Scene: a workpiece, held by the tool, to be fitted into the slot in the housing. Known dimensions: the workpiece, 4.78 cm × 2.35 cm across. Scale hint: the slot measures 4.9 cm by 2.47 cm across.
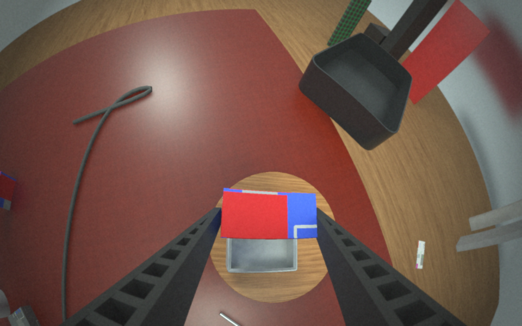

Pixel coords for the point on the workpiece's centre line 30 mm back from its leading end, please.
[270, 216]

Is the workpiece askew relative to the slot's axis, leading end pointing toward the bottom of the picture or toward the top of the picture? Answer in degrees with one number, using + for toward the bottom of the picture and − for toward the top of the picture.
0

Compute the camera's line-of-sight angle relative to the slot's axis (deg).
13°

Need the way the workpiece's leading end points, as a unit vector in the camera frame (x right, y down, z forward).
[-0.22, 0.38, 0.90]

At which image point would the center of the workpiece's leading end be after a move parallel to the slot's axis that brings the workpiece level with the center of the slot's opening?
[252, 224]

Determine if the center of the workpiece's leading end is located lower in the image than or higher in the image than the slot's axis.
Higher

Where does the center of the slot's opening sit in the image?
[263, 253]

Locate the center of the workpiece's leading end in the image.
[258, 221]

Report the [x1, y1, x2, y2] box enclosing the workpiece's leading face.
[220, 201, 293, 239]

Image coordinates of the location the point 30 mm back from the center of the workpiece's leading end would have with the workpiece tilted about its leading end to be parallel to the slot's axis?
[270, 216]

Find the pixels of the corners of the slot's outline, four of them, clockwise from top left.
[232, 236], [294, 237], [294, 267], [231, 268]

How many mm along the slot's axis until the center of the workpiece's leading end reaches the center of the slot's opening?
Hard to tell when looking along the axis: probably 16 to 33 mm. A look from the side would settle it.
